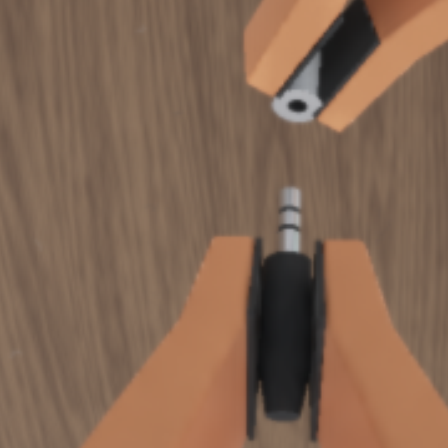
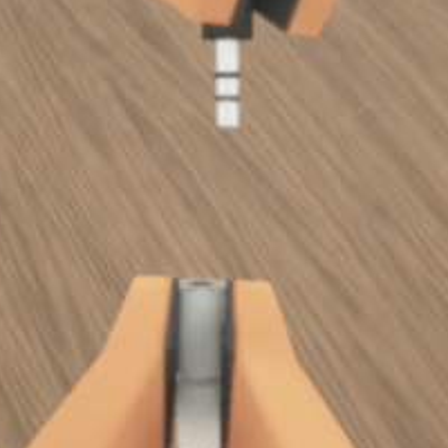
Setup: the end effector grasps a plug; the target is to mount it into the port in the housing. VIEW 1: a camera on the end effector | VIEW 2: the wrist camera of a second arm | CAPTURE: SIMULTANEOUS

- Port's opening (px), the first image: (297, 106)
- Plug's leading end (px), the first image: (290, 190)
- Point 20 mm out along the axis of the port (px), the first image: (290, 190)
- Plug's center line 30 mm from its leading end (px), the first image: (284, 357)
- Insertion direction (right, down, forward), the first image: [0.07, -0.90, 0.44]
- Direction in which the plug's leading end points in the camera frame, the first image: [0.02, -0.88, 0.47]
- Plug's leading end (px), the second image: (227, 129)
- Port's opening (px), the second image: (200, 283)
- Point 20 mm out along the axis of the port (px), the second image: (202, 161)
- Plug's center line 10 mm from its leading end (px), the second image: (227, 63)
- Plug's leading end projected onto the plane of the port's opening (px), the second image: (224, 291)
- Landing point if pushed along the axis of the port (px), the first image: (299, 81)
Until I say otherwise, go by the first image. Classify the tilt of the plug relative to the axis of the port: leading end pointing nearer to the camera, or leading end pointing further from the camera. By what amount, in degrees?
Further, 2°
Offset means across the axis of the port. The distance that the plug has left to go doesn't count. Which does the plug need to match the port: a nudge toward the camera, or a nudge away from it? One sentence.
It needs a nudge away from the camera.
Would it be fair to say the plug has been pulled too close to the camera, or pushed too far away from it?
pulled
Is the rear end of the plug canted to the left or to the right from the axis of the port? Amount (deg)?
Right, 2°
